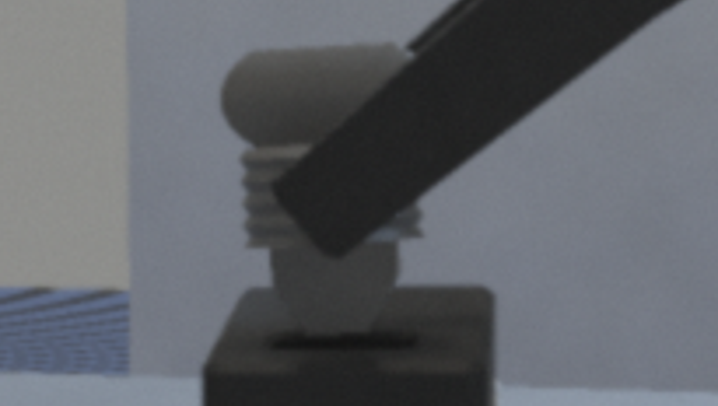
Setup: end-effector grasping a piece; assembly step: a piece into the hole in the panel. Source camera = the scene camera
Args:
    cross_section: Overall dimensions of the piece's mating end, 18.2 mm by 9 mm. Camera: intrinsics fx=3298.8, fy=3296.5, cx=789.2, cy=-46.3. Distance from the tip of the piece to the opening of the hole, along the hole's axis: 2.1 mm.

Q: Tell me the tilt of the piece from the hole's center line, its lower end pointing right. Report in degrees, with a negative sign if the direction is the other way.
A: +3
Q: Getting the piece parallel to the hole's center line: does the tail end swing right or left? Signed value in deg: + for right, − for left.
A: +3
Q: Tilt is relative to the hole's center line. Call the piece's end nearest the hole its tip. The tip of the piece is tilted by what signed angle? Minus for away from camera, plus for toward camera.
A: +8°
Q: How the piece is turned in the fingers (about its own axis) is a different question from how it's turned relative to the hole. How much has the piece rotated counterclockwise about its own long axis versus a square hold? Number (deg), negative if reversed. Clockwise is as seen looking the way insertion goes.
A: 0
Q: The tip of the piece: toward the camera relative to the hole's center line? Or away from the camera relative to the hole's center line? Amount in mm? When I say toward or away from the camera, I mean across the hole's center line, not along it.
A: Can't tell exactly from this view: probably between 10 mm toward and 2 mm away. I'd look again from closer, or from another side.
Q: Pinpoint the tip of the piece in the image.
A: (339, 332)
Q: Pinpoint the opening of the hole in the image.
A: (343, 340)
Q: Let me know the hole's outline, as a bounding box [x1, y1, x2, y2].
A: [268, 332, 415, 348]
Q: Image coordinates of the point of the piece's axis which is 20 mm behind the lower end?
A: (332, 195)
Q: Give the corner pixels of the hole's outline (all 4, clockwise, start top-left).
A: (275, 332), (415, 332), (412, 347), (268, 348)
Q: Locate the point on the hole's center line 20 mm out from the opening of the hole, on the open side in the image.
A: (342, 205)
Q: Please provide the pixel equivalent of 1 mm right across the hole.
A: 6.9
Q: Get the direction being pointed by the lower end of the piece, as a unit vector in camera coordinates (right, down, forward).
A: [0.06, 1.00, -0.05]
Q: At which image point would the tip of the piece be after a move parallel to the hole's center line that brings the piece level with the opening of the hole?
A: (339, 346)
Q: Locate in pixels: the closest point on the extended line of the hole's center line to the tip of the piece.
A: (342, 326)
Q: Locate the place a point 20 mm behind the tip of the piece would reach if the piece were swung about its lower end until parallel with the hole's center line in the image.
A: (339, 196)
